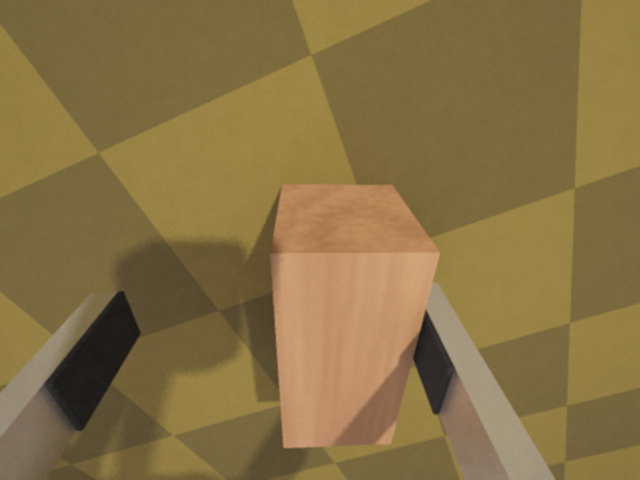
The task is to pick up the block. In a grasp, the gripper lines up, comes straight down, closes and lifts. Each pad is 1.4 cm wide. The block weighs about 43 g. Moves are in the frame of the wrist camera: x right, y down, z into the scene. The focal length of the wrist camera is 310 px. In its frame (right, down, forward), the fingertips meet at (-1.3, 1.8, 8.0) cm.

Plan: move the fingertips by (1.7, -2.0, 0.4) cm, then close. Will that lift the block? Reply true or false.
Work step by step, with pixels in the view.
Open fingertips: (206, 235) and (461, 229)
Their height above the table: 0.9 cm
Way in: clear.
The fingers overlap it by 2.6 cm from their tips.
Width at the pads: 3.0 cm
Once gripped, the pads press on it head-on.
Weight: about 43 g
Center of mass: (337, 317), 2.3 cm horizontally from the middle of where it's gripped
The pads can hold that.
Answer: true

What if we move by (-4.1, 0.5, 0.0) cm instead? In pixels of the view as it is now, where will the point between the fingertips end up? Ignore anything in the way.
(110, 326)
